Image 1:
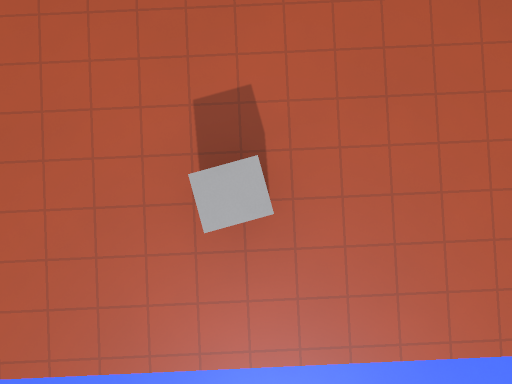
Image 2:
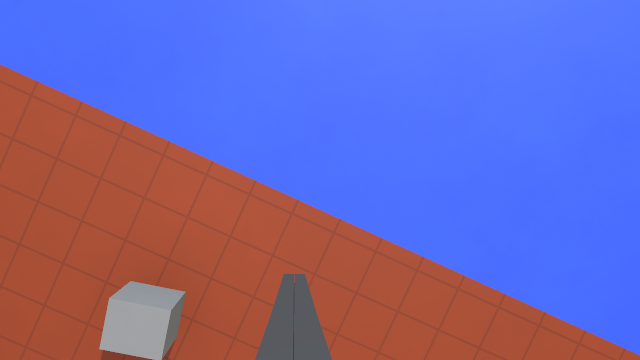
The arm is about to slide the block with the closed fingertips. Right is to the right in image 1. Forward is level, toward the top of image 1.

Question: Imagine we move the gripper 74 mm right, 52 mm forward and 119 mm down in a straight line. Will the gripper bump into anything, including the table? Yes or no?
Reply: No
